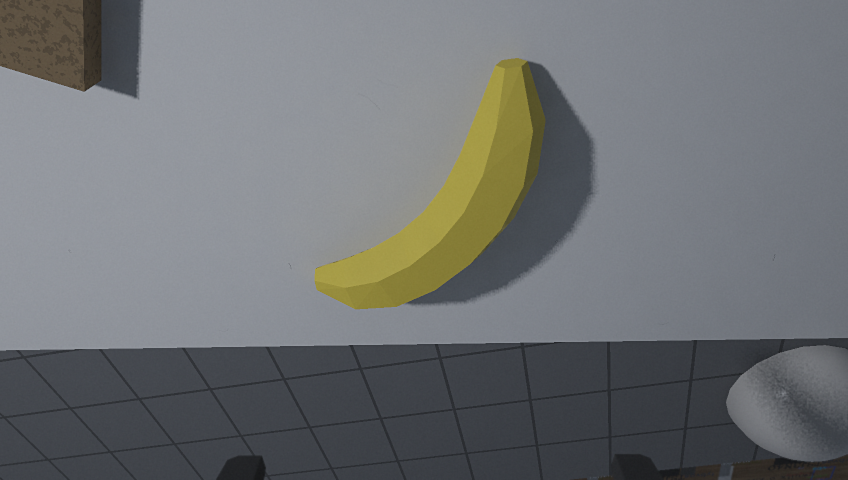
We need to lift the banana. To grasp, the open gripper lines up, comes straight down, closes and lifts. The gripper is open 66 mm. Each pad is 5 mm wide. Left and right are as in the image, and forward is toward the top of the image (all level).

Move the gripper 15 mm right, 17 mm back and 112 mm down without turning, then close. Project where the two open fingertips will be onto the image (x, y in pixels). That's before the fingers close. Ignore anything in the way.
(386, 216) and (562, 214)

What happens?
It slips out of the fingers as they lift.
